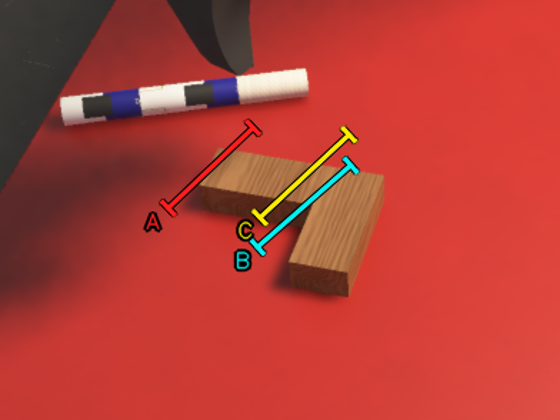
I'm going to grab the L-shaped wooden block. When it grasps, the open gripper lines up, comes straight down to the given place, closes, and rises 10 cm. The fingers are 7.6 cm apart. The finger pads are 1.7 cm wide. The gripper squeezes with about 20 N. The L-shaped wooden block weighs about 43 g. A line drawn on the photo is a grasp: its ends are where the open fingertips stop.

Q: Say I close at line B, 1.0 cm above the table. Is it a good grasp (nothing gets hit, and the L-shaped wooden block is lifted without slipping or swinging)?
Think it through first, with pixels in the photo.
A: Open fingertips: (257, 247) and (350, 165)
Way in: clear.
The fingers overlap it by 0.8 cm from their tips.
Width at the pads: 3.6 cm
Once gripped, the pads press on it about 10° from head-on.
Weight: about 43 g
Center of mass: (303, 209), 1.2 cm horizontally from the middle of where it's gripped
The pads can hold that.
Answer: Yes.
